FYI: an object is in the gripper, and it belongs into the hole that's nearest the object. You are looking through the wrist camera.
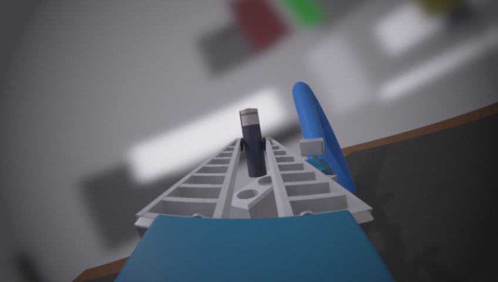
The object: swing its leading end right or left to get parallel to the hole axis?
right
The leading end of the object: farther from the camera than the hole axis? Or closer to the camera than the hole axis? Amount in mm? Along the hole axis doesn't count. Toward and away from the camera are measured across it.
Hard to tell from this view: probably between 12.0 mm closer and 0.0 mm. A closer look or another angle would help.
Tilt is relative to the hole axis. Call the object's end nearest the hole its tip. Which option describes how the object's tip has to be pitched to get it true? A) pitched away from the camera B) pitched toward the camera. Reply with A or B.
A
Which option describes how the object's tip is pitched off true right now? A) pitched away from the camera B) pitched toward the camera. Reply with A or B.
B
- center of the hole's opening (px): (268, 179)
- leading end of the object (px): (258, 175)
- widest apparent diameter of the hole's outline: 20 px
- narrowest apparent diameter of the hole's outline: 7 px
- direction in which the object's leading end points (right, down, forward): [0.15, 0.99, 0.04]
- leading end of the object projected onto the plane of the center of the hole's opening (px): (259, 182)
